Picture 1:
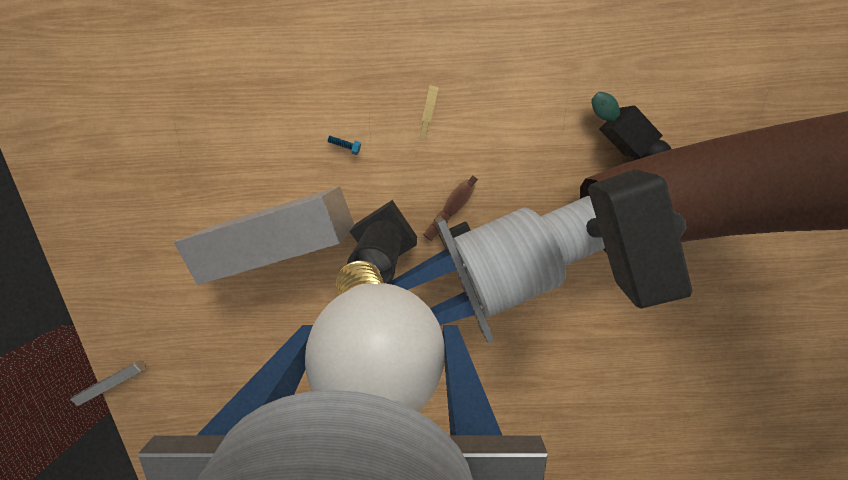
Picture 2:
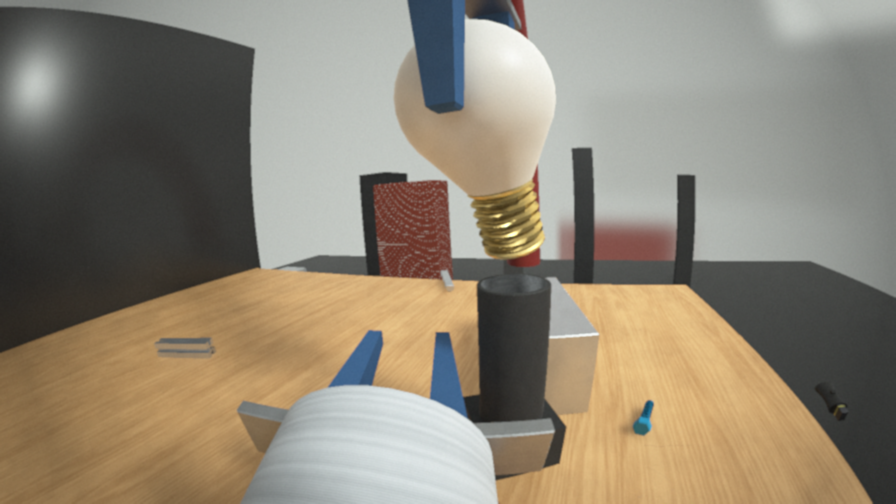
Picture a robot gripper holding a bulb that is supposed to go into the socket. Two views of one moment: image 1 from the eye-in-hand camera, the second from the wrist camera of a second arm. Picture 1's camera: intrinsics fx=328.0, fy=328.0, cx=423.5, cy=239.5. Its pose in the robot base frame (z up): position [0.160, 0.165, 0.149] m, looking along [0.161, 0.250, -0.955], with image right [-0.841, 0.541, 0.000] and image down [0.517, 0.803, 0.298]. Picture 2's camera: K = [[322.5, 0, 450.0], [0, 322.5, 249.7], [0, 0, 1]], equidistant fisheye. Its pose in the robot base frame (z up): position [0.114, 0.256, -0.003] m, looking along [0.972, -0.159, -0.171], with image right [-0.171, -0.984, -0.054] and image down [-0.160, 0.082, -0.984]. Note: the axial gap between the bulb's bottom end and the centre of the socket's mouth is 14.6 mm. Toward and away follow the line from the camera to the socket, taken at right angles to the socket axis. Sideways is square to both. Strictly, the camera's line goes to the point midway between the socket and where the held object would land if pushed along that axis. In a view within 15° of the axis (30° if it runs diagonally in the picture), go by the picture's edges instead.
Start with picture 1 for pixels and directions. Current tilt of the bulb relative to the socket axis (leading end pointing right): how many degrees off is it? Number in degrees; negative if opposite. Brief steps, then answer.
Leading end at (358, 279)
50 mm back along its center line: (373, 337)
If it were straight, that would be at (336, 327)
The difference has a component of 37.8 px right
At about 2.29 px/mm, that's 37.8 / 2.29 = 16.5 mm
Its tail end leans asin(16.5 / 50) = 19° that way, so its leading end points left
Final answer: -19

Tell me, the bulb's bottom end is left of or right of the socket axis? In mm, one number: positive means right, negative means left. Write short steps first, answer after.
Leading end at (358, 279), socket at (370, 268)
Gap along the axis ≈ 14.6 mm
Pushed straight in, it lands at (363, 269)
Its miss has a component of 6.7 px left
Scale that way ≈ 1.63 px/mm
Offset = 6.7 / 1.63 = 4.1 mm
Final answer: -4.1

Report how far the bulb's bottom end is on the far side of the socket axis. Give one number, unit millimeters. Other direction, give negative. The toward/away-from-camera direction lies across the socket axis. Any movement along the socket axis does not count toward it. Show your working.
Picture 1: leading end at (358, 279), socket at (370, 268)
Picture 2: leading end at (514, 244), socket at (513, 282)
Let g be the gap along the axis, d the offset away from picture 1's camera, and s the offset to the right in picture 1
s ≈ -4.1 mm
In picture 1 it looks 8.0 mm out along the axis: 0.41 g + 0.91 d + 0.02 s = 8.0
In picture 2 it looks 15.4 mm out along the axis: 0.96 g + 0.16 d - 0.22 s = 15.4
Solving: g = 14.7 mm, d = 2.2 mm
Final answer: +2.2
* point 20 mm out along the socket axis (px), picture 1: (365, 282)
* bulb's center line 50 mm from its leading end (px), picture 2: (481, 121)
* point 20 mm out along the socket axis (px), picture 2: (513, 232)
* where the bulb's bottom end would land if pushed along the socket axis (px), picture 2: (515, 279)

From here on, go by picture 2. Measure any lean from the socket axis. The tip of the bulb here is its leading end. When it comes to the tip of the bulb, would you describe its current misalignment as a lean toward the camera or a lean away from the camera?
Away
